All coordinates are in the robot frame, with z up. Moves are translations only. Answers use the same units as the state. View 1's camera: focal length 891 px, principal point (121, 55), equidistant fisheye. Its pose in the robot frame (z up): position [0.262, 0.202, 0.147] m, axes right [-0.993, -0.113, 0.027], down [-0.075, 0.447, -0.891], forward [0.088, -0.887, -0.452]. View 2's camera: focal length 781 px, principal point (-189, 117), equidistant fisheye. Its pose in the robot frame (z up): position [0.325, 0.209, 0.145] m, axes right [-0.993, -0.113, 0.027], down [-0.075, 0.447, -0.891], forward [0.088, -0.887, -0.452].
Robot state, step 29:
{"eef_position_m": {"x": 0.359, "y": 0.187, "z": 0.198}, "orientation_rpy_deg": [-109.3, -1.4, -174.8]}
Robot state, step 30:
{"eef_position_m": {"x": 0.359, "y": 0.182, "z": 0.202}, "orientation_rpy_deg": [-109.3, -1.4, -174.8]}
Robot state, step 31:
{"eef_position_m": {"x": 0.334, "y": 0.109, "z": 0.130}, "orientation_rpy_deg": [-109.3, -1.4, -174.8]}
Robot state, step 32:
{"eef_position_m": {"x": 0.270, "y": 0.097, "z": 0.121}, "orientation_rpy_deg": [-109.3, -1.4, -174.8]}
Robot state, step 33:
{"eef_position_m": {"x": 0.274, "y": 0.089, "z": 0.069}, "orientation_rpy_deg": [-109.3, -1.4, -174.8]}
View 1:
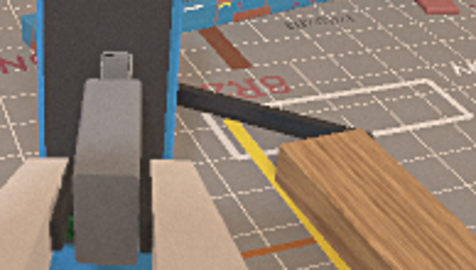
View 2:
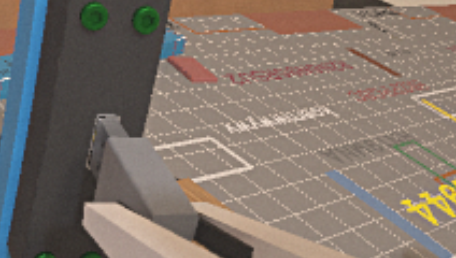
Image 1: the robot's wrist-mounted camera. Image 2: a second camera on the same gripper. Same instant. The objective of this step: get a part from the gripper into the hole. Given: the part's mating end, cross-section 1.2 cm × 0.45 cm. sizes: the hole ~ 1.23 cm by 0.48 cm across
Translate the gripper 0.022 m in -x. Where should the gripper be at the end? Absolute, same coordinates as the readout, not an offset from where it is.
{"x": 0.252, "y": 0.089, "z": 0.069}

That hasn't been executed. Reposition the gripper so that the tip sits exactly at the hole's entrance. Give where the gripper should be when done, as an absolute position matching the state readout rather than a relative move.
{"x": 0.274, "y": 0.089, "z": 0.069}

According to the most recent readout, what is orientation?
[-109.3, -1.4, -174.8]
